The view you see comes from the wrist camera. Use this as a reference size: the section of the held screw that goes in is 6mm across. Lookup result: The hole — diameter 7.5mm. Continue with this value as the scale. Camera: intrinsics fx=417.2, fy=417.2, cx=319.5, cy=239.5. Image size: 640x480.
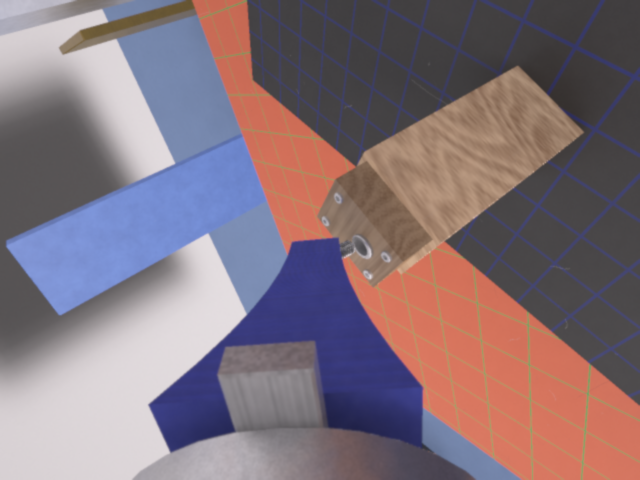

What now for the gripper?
Tilt the held screw's rear end 6° toward the bottom of the picture and 5° away from the viewer, pivoting on its tip. Shift the held screw 2.7 mm toward the bottom of the picture and 3.2 mm toward the viewer. Then push it straight in.
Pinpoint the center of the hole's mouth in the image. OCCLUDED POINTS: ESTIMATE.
[360, 247]
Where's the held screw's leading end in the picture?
[350, 246]
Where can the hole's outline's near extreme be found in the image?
[364, 245]
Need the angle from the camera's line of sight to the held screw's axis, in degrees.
57°
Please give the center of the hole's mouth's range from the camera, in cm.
16.4 cm
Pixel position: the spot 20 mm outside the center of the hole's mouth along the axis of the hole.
[322, 274]
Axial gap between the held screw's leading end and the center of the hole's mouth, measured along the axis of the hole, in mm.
1.9 mm
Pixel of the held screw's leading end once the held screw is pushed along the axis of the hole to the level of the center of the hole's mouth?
[353, 244]
